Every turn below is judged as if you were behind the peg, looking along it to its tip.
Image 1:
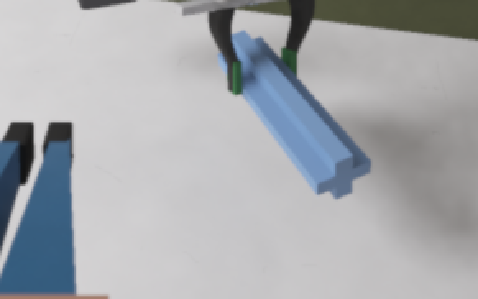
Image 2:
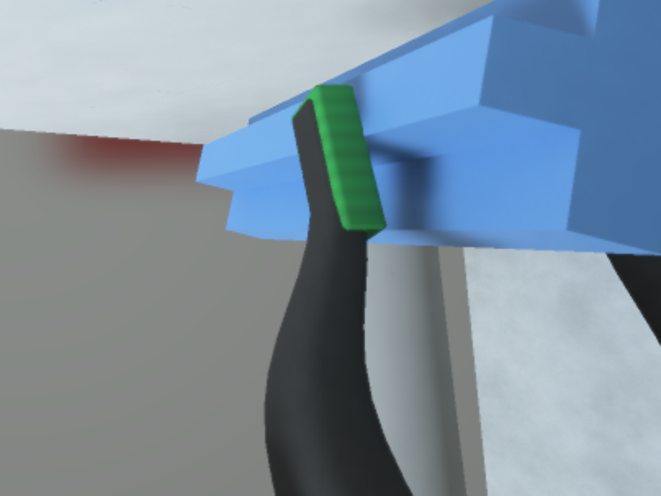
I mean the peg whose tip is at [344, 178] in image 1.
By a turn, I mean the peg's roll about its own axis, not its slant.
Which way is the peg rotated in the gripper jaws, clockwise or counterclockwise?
Clockwise
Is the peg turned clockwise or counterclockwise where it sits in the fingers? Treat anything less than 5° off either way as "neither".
Clockwise
